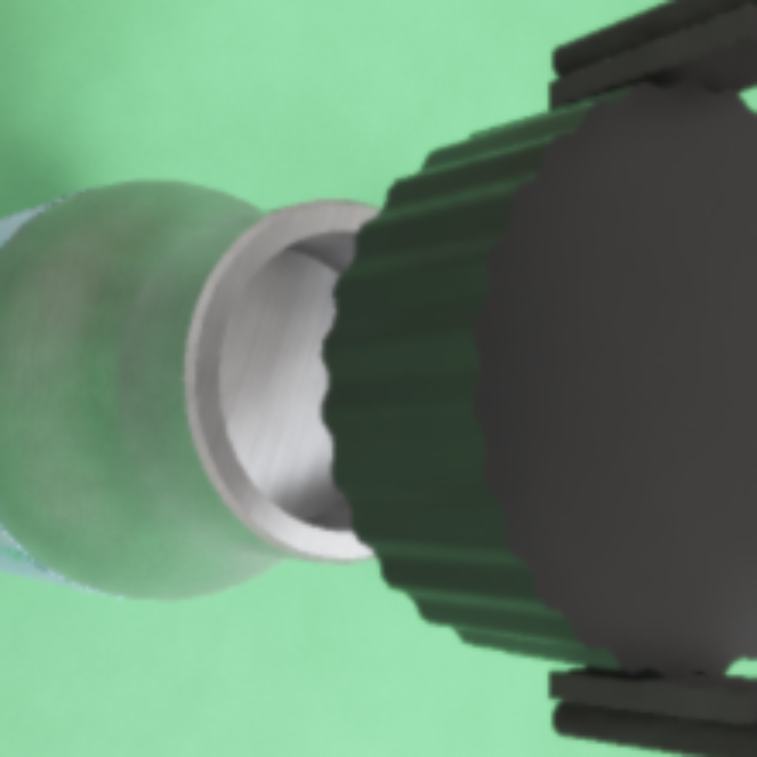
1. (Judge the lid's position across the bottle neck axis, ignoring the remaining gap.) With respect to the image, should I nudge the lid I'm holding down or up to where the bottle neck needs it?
up

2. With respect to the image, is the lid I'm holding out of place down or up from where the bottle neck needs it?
down

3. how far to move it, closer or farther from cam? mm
farther, 6.2 mm

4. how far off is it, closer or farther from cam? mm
closer, 6.2 mm
